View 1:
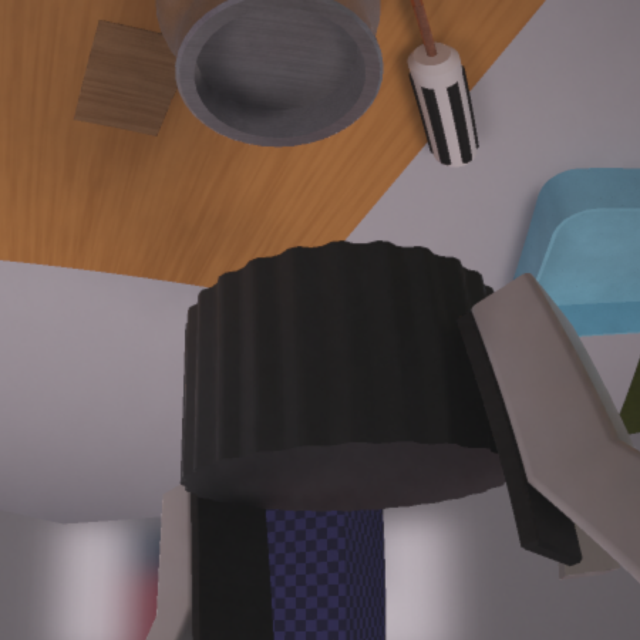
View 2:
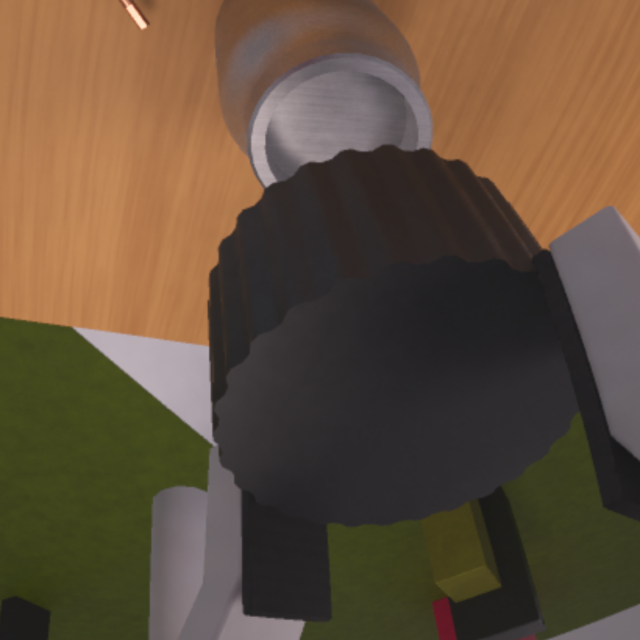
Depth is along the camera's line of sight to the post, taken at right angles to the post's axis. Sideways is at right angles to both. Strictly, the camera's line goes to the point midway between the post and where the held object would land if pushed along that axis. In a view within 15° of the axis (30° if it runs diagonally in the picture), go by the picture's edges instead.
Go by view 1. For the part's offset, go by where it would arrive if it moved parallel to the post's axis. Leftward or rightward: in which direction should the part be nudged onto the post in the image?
Leftward
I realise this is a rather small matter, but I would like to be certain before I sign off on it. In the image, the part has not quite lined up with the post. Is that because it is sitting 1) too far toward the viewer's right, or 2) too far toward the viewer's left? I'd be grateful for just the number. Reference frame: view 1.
1
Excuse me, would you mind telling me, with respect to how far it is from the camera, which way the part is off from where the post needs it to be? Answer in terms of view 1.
Too far from the camera
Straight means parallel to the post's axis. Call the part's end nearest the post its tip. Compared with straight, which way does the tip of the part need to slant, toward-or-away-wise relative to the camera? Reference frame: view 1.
Away from the camera
